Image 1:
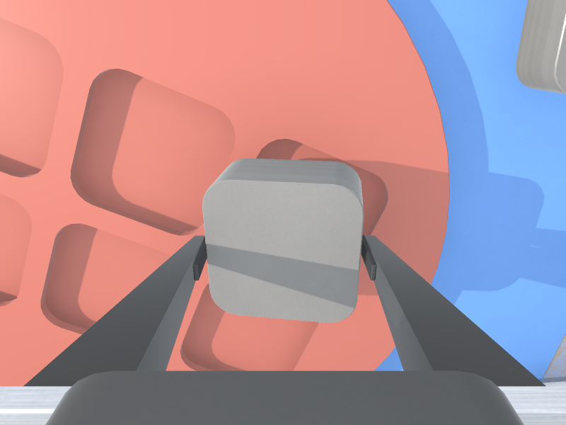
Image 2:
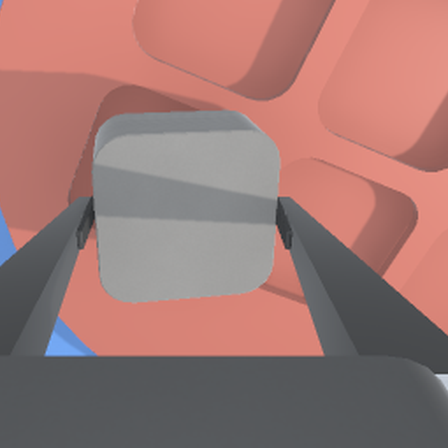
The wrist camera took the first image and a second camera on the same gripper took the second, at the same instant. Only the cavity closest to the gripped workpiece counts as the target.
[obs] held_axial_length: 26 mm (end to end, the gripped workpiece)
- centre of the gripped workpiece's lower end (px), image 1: (290, 224)
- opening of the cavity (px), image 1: (305, 218)
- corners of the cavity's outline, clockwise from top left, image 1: (267, 129), (398, 183), (338, 294), (219, 251)
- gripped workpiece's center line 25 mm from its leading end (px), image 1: (281, 255)
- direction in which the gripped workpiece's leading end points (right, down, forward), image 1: [0.14, -0.40, 0.91]
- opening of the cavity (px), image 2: (159, 178)
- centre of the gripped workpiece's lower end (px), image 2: (177, 188)
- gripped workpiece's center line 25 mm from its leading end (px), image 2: (188, 220)
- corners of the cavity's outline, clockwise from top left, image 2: (110, 73), (266, 137), (201, 267), (59, 216)
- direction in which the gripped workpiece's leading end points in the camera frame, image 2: [-0.14, -0.34, 0.93]
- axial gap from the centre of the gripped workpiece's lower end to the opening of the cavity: 8 mm
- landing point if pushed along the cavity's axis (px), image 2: (177, 179)
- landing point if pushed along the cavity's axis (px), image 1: (290, 217)
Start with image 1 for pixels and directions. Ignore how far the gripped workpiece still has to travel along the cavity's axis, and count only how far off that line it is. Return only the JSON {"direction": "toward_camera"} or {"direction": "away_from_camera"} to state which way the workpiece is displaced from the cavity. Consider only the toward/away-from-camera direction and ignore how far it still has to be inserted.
{"direction": "toward_camera"}
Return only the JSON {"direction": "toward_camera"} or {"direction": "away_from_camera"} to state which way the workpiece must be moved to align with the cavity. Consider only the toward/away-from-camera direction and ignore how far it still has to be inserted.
{"direction": "away_from_camera"}
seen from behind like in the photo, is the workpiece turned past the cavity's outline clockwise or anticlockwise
anticlockwise
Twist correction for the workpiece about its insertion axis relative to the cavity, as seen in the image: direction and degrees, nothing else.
clockwise 23°
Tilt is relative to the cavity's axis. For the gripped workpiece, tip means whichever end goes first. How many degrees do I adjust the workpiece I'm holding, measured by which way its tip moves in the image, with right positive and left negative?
-8°
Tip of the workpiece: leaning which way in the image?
Right
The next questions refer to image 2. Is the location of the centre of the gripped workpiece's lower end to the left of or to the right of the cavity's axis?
right
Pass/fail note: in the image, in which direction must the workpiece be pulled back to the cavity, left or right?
Left
